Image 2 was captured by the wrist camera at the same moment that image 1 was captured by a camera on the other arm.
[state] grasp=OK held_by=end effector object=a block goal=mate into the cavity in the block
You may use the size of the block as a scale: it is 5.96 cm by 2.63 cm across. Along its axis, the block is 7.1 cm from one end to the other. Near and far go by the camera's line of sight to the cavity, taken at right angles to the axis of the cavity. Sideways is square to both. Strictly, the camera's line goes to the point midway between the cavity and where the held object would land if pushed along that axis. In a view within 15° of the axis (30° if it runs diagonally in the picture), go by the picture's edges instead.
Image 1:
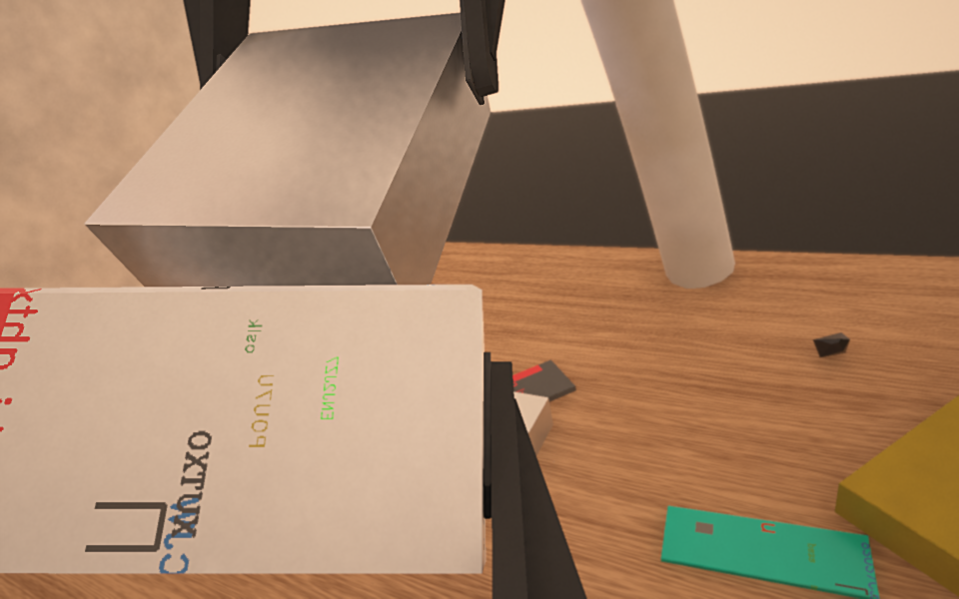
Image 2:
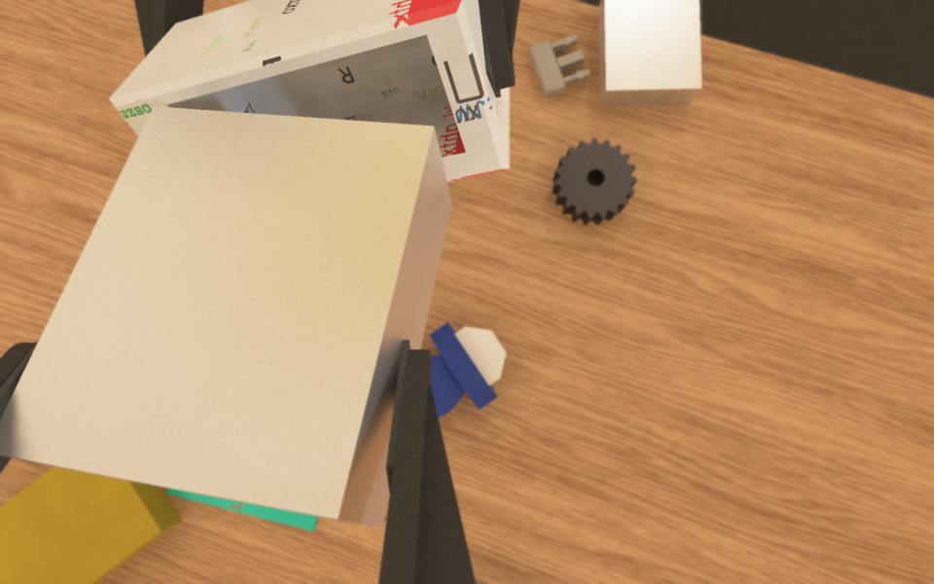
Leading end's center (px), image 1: (252, 275)
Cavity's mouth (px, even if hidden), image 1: (242, 322)
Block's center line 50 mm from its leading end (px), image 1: (344, 119)
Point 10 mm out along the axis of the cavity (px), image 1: (250, 272)
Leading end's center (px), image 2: (311, 157)
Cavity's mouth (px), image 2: (319, 129)
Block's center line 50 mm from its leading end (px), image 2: (236, 376)
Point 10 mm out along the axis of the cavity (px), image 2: (309, 154)
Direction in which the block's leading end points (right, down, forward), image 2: [0.17, -0.91, 0.39]
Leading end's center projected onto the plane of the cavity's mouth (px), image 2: (321, 132)
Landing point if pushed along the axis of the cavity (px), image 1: (244, 324)

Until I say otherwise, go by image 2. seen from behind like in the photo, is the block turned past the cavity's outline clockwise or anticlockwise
clockwise

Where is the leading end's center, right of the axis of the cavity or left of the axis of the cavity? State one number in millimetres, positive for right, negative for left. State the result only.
+0.5

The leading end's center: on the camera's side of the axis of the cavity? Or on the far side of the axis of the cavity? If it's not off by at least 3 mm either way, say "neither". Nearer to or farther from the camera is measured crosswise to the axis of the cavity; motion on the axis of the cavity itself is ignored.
neither

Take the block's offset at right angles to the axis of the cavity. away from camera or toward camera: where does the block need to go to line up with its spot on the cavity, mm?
toward camera, 0.7 mm

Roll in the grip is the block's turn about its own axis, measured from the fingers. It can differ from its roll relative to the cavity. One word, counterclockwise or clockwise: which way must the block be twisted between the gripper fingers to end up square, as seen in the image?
clockwise

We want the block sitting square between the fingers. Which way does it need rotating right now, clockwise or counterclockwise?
It needs rotating clockwise, by 7°.

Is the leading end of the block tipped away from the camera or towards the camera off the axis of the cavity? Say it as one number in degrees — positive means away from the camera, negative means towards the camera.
-20

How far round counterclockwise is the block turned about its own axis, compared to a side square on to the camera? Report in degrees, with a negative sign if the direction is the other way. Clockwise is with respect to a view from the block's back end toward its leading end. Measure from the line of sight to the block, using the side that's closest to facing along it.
+30

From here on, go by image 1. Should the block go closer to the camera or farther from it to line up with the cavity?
Closer

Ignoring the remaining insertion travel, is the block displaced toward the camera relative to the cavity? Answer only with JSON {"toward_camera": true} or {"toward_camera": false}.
{"toward_camera": false}

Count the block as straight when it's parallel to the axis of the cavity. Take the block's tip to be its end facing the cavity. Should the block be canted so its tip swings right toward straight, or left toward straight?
Right

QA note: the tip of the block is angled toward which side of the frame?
Left
